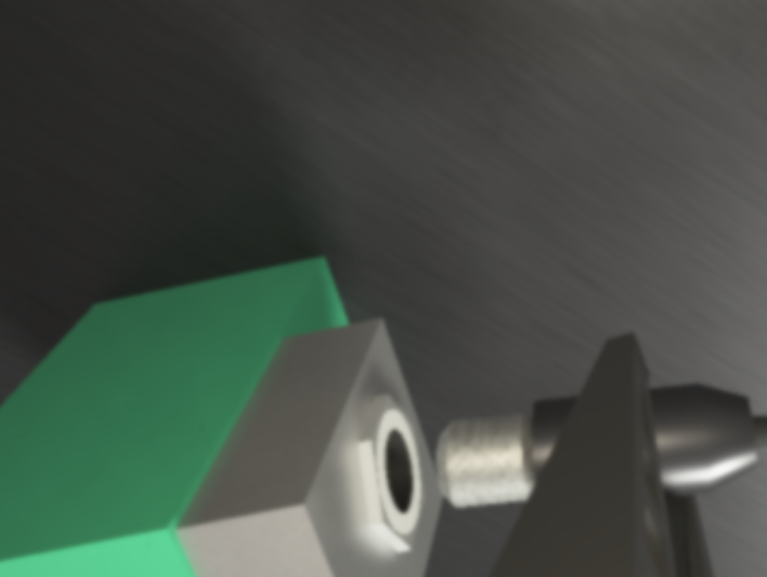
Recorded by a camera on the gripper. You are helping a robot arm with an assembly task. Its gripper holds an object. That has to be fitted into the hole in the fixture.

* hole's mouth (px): [399, 470]
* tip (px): [442, 464]
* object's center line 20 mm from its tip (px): [581, 450]
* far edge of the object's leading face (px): [448, 463]
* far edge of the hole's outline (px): [412, 468]
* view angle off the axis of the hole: 71.0 degrees
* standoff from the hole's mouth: 8.1 mm
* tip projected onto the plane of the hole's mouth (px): [388, 475]

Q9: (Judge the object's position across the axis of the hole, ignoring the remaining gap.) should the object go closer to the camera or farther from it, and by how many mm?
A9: farther from the camera, 4.8 mm

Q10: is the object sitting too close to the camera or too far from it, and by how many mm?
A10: too close to the camera, 4.8 mm

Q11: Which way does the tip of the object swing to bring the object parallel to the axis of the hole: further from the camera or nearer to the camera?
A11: further

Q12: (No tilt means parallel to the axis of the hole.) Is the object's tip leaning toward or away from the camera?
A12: It's leaning toward the camera.

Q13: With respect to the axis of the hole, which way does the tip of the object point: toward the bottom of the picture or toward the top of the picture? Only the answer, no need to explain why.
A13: up

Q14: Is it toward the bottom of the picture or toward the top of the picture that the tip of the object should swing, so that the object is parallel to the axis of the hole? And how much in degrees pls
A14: 4.9 degrees down
